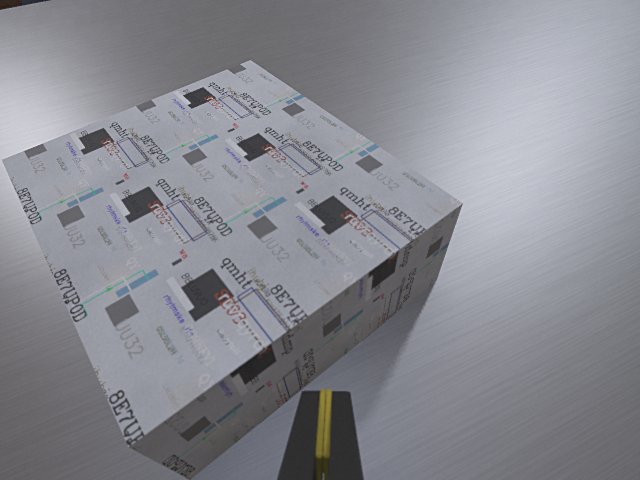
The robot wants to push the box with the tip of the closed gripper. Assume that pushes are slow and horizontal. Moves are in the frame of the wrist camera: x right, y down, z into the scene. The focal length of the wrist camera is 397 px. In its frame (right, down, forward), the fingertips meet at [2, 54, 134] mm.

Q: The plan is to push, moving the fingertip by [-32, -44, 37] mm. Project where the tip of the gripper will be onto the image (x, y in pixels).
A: [250, 263]

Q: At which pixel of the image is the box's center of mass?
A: [227, 222]

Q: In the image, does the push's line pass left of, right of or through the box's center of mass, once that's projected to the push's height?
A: Through it

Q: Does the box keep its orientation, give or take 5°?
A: Yes

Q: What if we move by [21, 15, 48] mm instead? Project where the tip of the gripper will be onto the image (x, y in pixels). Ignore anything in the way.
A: [369, 389]

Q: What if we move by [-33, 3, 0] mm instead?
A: [229, 408]
